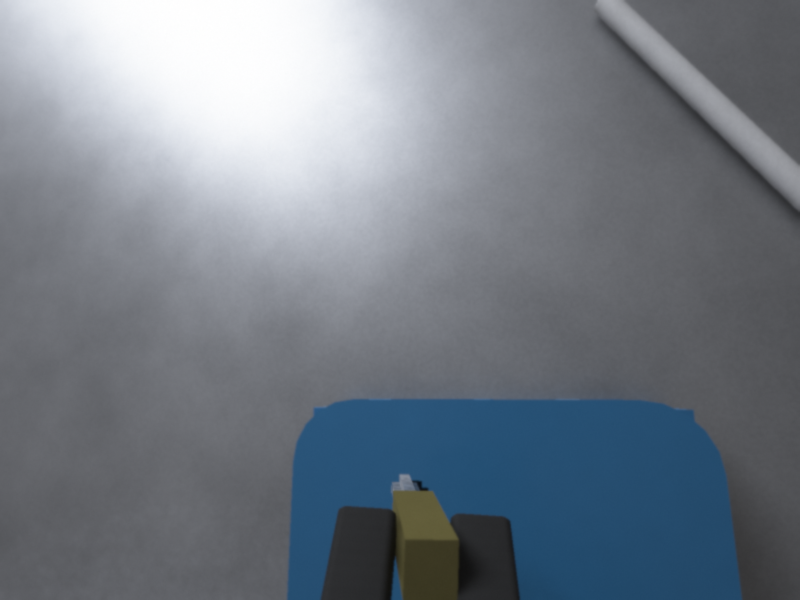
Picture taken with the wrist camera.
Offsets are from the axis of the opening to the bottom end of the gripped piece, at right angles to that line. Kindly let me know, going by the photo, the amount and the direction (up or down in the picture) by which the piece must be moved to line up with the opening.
Down, 4 mm
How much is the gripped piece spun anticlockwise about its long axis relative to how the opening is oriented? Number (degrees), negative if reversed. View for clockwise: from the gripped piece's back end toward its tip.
-3
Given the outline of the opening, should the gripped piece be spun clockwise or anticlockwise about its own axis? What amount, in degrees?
3 degrees anticlockwise
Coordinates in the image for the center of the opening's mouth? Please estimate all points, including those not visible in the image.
[416, 493]
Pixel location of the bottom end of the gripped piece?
[403, 486]
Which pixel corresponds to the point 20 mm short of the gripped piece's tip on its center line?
[415, 521]
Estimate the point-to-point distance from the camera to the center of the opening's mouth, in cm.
11.6 cm
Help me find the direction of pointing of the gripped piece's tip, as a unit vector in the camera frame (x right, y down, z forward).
[-0.08, 0.12, 0.99]
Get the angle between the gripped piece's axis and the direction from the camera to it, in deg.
15
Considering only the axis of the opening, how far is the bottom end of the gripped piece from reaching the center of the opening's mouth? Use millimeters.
Hard to tell from nearly end-on: roughly 15 to 27 mm. A side view would help.
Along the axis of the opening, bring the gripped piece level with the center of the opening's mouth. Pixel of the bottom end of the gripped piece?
[419, 473]
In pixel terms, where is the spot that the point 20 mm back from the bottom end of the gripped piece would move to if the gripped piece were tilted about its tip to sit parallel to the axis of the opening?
[376, 510]
